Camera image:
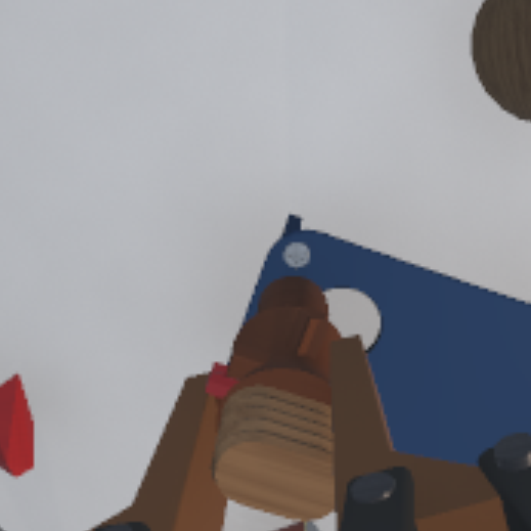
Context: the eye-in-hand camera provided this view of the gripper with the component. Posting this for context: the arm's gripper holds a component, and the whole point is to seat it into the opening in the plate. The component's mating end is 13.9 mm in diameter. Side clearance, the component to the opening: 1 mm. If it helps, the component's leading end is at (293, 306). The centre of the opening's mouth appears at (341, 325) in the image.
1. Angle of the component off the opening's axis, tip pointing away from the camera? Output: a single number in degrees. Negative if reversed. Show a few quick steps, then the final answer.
If it were straight, the component would be seen about 20° from end-on
It's seen about 23° from end-on
Its tail end leans 23 - 20 = 3° away from the camera, so its tip points toward the camera
Answer: -3
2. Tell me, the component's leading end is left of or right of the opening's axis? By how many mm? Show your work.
Tip at (293, 306), opening at (341, 325)
Gap along the axis ≈ 0.6 mm
Pushed straight in, it lands at (293, 305)
Its miss has a component of 49.4 px left
Scale that way ≈ 4.98 px/mm
Offset = 49.4 / 4.98 = 9.9 mm
Answer: left, 9.9 mm
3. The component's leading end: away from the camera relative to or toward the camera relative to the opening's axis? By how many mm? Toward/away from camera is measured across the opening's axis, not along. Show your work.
Tip at (293, 306), opening at (341, 325)
Gap along the axis ≈ 0.6 mm
Pushed straight in, it lands at (293, 305)
Its miss has a component of 17.3 px toward the camera
Scale that way ≈ 4.63 px/mm
Offset = 17.3 / 4.63 = 3.7 mm
Answer: toward, 3.7 mm
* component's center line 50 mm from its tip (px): (282, 444)
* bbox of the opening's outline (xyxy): [302, 288, 380, 360]
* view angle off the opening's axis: 21°
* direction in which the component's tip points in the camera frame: [0.00, -0.19, 0.98]
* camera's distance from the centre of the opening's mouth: 15.7 cm
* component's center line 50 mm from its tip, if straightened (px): (276, 425)
